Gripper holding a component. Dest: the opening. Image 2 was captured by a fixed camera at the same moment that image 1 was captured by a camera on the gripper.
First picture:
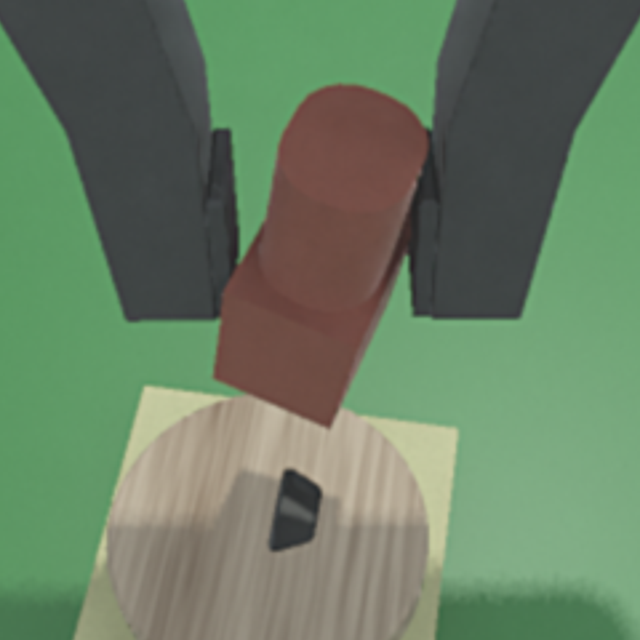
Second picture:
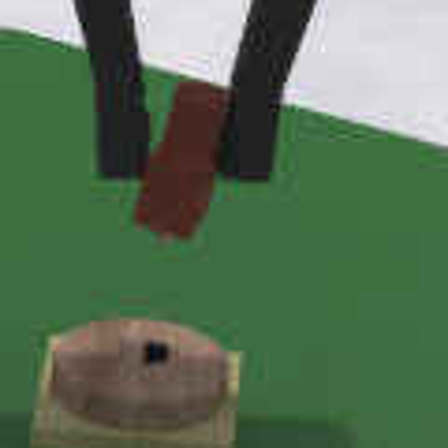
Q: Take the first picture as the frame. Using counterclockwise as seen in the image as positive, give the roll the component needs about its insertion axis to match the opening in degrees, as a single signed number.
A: 13

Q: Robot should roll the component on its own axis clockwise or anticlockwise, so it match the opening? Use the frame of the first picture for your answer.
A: anticlockwise

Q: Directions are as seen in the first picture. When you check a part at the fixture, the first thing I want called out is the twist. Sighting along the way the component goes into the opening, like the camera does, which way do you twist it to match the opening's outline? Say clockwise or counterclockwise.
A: counterclockwise

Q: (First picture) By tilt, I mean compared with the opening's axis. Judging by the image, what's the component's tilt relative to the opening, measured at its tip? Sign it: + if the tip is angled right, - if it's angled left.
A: -9°

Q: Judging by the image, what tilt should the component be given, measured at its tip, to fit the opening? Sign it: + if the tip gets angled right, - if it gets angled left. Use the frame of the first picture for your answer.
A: 9°

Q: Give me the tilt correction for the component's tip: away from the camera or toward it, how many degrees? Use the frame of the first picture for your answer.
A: Toward the camera, 2°

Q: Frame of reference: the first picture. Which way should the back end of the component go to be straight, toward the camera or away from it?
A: Away from the camera, by 2°.

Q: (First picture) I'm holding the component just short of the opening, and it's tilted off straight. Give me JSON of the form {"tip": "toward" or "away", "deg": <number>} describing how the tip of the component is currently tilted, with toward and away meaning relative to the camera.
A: {"tip": "away", "deg": 2}

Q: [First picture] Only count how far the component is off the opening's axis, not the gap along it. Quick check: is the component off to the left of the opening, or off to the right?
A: It's off to the right.

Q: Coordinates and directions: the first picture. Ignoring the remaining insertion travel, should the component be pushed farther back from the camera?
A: No.
